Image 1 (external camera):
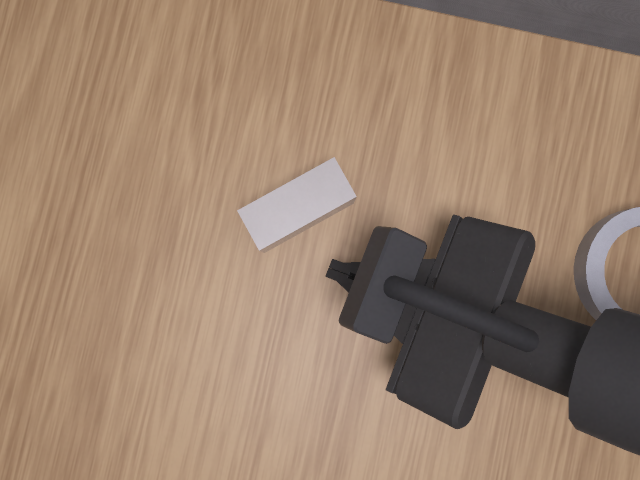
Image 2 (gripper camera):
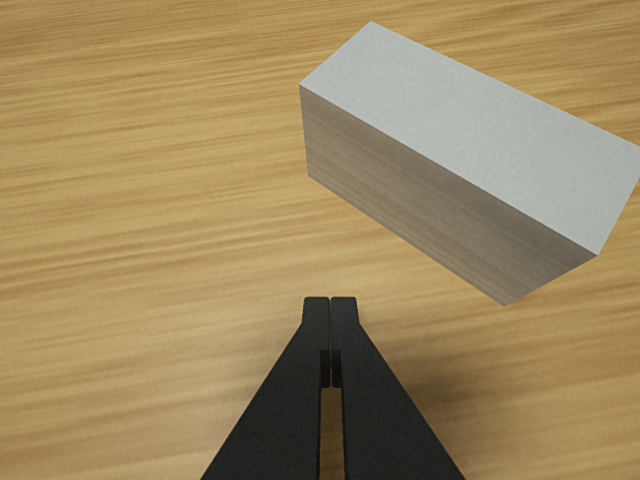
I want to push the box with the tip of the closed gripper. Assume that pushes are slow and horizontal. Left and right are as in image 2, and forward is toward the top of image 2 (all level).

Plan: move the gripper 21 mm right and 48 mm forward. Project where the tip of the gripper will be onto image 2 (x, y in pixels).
(388, 181)

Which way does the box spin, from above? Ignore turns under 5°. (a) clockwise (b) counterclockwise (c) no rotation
a

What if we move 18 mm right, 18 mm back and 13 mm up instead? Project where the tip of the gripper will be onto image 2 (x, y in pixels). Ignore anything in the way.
(405, 373)
